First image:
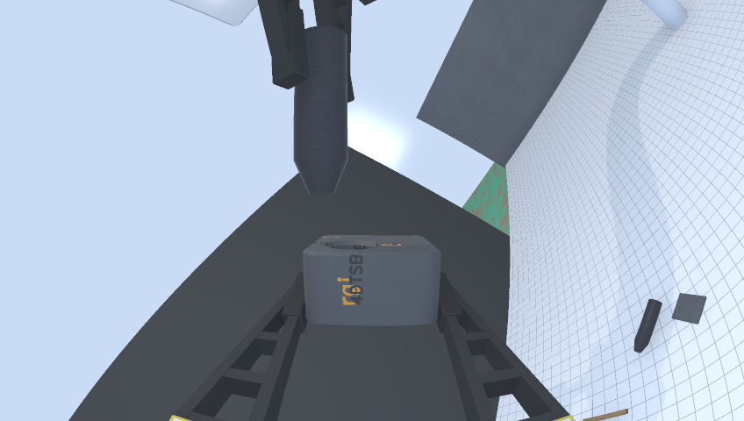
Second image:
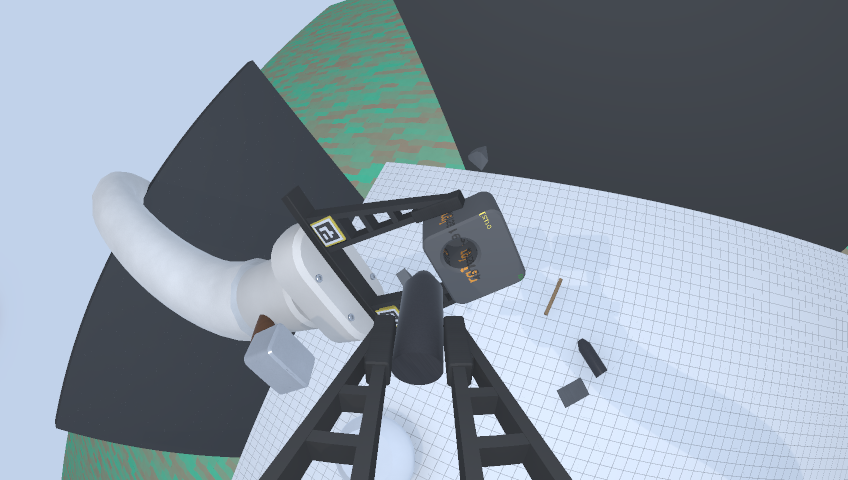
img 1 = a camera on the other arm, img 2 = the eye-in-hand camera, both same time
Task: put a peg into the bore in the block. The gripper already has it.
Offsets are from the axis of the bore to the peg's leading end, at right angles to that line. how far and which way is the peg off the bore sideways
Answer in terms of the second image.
17 mm left
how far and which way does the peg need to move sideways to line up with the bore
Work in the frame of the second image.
17 mm right
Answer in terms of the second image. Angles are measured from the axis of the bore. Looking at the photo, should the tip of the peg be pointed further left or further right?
It should be pointed further left.
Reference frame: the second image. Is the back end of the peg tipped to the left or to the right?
left
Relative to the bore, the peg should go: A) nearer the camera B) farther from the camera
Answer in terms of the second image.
B
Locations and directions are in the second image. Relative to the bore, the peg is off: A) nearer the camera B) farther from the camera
A
